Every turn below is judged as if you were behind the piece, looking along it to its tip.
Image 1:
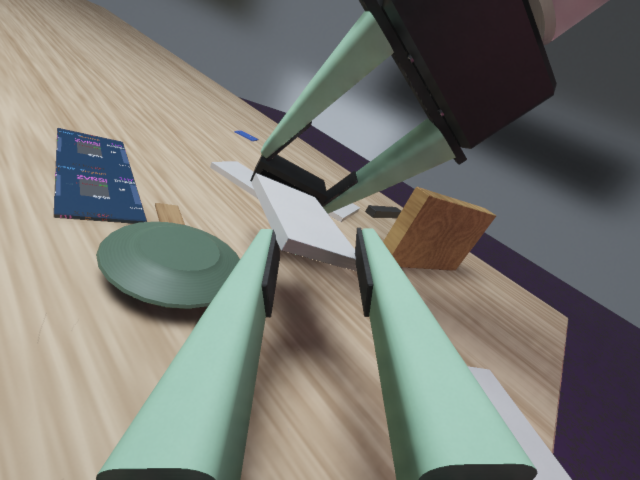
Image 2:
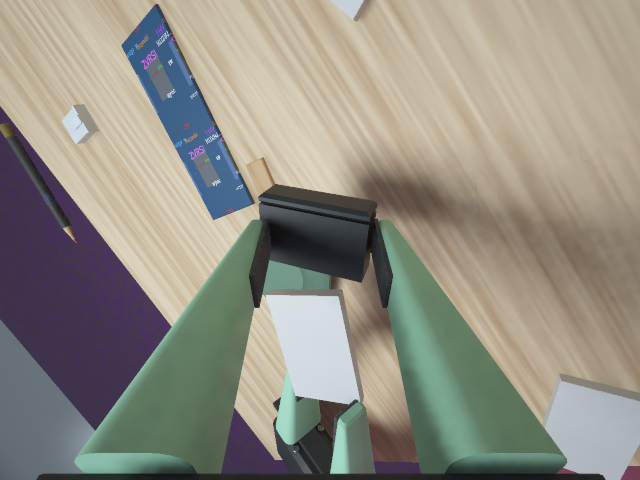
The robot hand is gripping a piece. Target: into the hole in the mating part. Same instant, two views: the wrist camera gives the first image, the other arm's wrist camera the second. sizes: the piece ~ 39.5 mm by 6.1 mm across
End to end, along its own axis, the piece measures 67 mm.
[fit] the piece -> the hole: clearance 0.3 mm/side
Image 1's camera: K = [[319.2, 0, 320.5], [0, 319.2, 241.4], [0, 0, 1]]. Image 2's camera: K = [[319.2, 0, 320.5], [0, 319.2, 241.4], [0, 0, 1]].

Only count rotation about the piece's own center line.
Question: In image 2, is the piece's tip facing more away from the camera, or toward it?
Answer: Toward
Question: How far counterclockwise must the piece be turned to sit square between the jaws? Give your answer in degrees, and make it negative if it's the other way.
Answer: 31
